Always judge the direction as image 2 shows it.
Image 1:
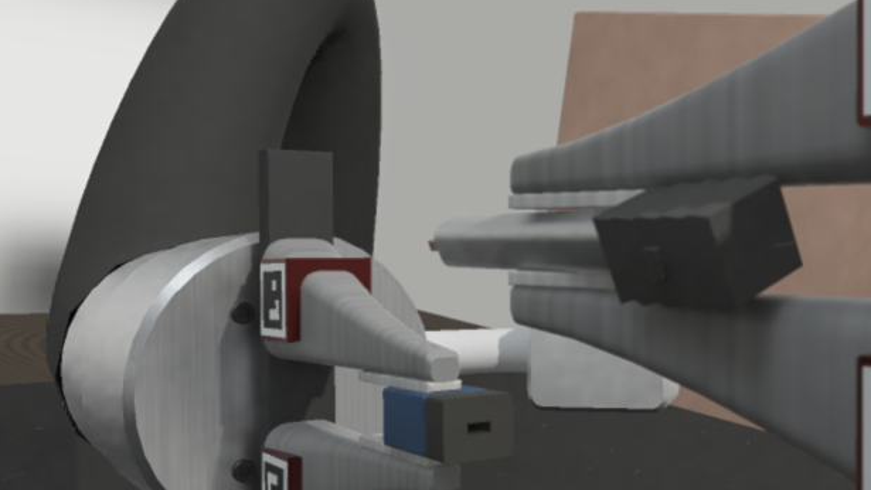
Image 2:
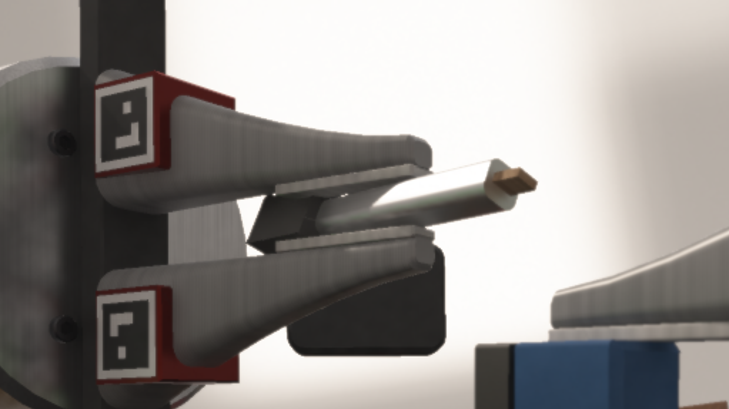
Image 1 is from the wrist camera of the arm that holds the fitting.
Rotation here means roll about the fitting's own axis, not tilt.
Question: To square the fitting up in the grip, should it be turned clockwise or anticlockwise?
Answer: anticlockwise
